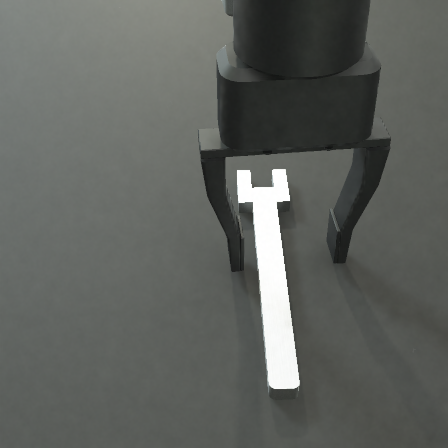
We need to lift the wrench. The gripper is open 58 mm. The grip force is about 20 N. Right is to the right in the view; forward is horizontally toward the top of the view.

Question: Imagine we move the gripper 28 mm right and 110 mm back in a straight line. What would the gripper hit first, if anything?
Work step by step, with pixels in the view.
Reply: Path of the gripper's tip: (286, 255) to (352, 395)
Height above the table: 6 mm to 6 mm
After 42 mm, a finger hits the wrench at (262, 313).
Answer: The wrench
